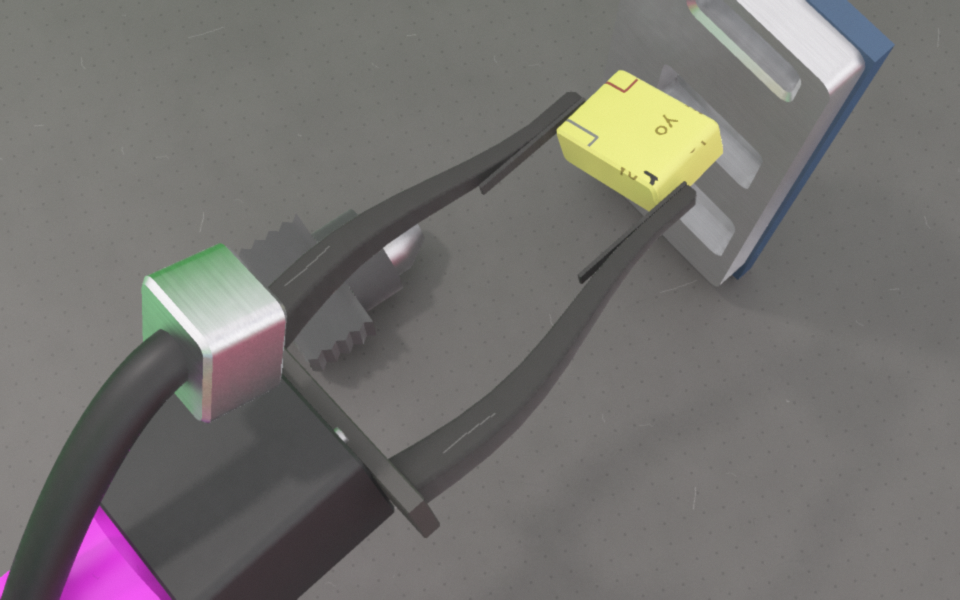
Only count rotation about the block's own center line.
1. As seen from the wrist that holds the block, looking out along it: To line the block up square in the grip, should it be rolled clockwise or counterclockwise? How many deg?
clockwise, 9°

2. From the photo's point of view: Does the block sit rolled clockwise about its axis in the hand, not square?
no

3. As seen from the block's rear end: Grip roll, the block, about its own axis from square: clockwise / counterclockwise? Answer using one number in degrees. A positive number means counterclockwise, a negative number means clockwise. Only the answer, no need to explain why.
9
